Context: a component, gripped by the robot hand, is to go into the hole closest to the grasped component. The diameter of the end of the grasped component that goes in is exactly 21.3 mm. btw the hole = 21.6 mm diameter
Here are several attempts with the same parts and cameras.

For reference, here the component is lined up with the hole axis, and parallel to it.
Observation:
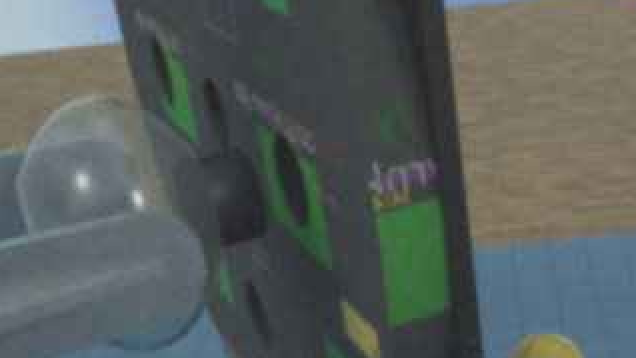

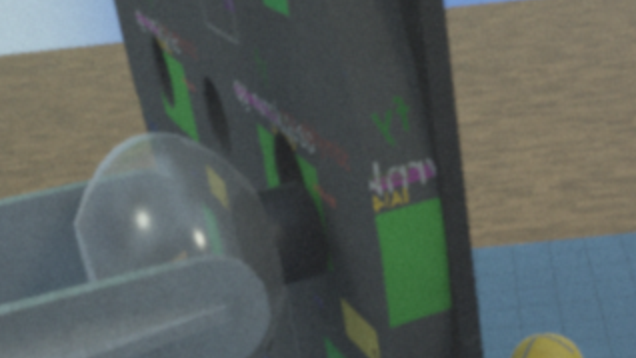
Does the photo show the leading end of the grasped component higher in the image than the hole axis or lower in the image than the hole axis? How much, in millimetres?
Lower, 11.1 mm

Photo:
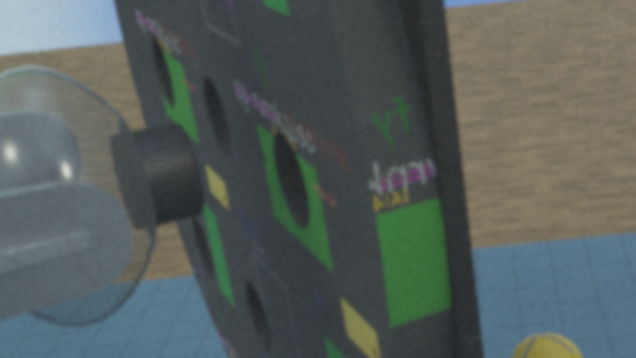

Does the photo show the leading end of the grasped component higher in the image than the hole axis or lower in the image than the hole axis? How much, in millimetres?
Higher, 8.3 mm

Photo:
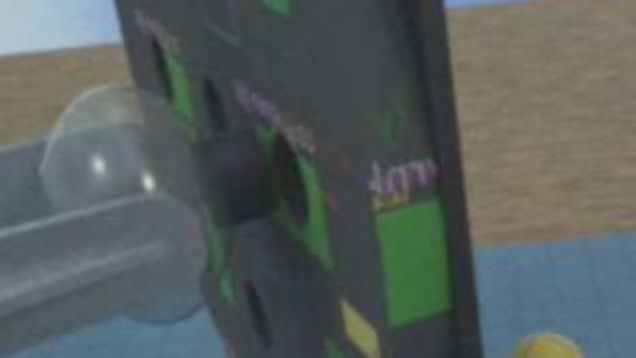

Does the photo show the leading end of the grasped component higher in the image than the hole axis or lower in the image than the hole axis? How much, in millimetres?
Higher, 4.0 mm

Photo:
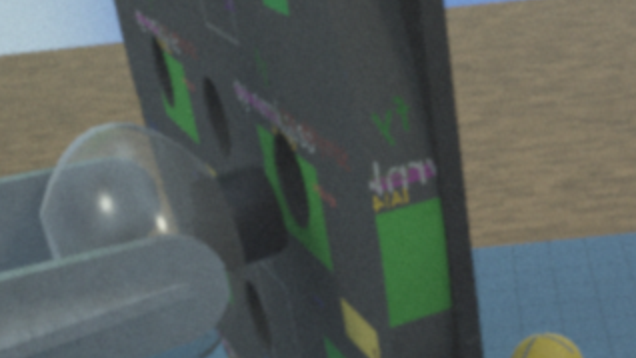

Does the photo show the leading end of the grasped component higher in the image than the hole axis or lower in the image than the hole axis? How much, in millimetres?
Lower, 4.7 mm

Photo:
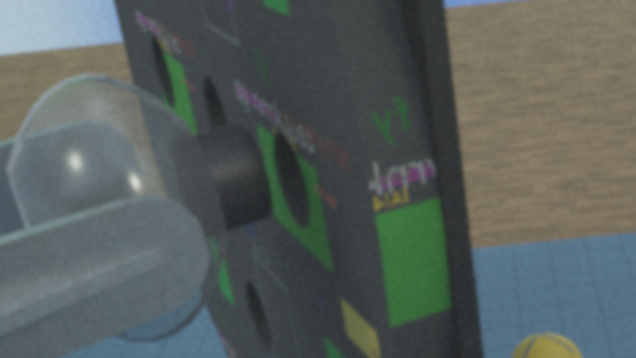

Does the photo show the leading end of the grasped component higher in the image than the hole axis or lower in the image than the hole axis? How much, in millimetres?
Higher, 4.2 mm

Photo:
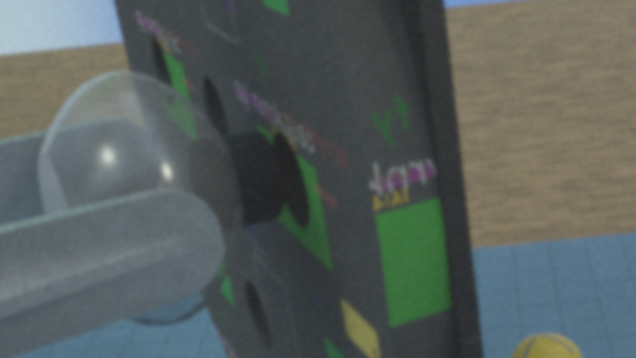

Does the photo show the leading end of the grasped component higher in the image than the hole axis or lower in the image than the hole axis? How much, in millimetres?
Higher, 2.7 mm

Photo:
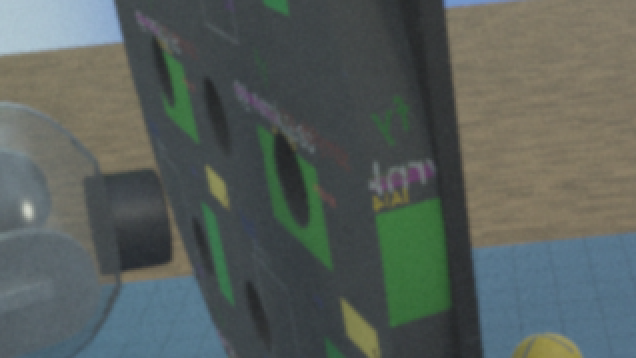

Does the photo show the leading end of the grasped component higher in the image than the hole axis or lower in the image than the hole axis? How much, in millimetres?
Lower, 0.2 mm
